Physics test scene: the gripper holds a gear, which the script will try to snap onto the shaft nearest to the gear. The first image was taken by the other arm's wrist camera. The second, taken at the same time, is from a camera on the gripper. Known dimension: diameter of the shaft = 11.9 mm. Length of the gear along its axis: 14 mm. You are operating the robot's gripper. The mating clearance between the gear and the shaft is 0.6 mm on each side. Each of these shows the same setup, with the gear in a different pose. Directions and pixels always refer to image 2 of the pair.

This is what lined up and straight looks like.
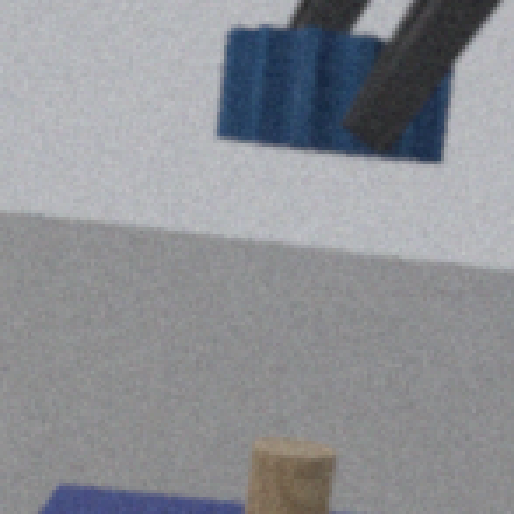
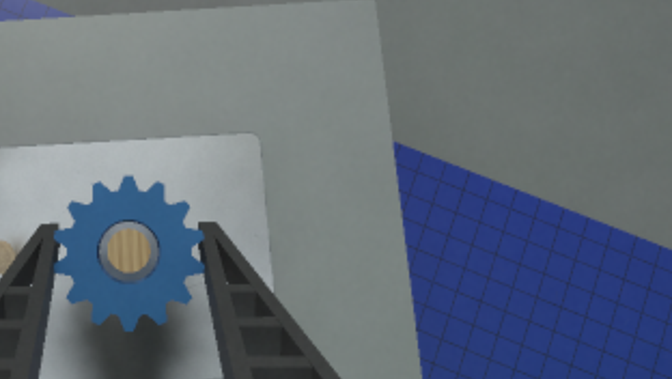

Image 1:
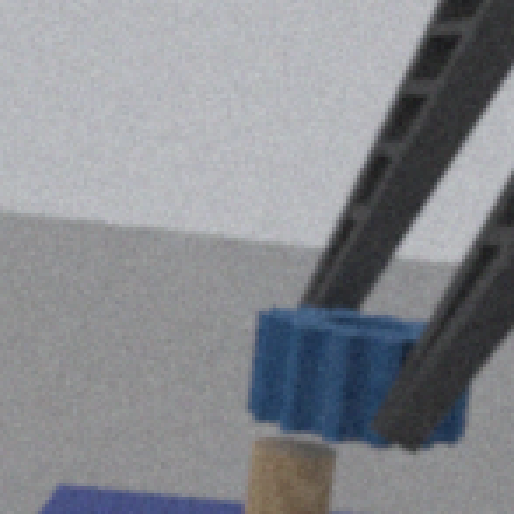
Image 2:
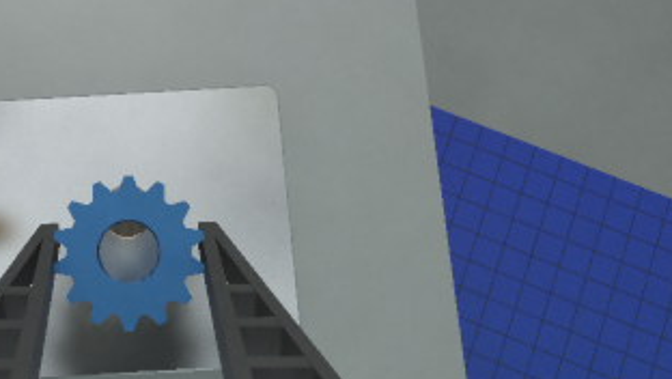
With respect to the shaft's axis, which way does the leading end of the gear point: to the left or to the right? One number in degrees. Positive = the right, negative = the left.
0
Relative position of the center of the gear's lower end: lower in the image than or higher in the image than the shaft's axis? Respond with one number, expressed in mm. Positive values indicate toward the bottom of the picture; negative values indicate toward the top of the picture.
+9.1
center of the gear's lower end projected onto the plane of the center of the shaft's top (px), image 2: (128,251)
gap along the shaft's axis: 3.6 mm

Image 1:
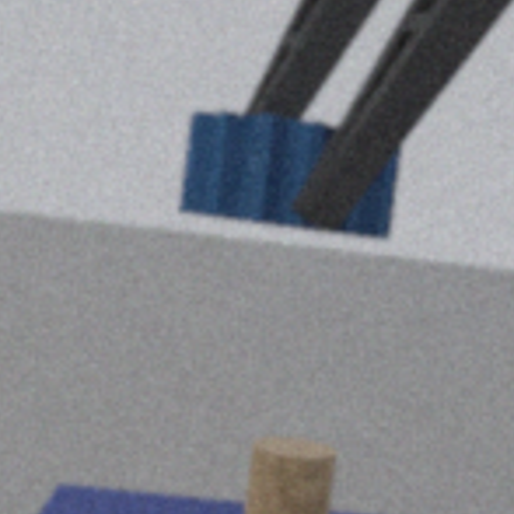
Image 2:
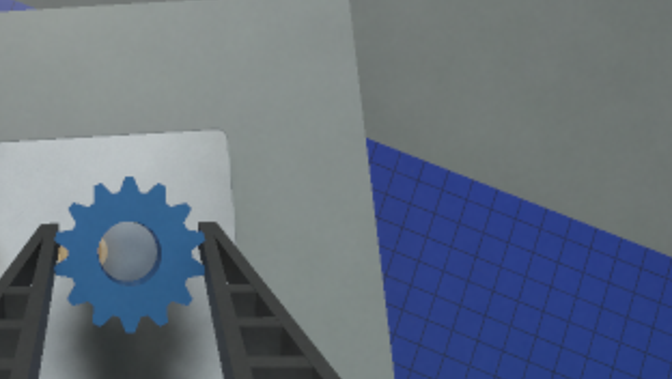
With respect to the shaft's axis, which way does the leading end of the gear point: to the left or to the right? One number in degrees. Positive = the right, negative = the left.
-2
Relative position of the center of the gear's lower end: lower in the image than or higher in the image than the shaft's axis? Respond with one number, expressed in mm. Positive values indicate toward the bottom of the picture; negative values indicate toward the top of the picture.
+0.1
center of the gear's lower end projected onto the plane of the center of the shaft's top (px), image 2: (127,251)
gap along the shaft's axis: 30.0 mm
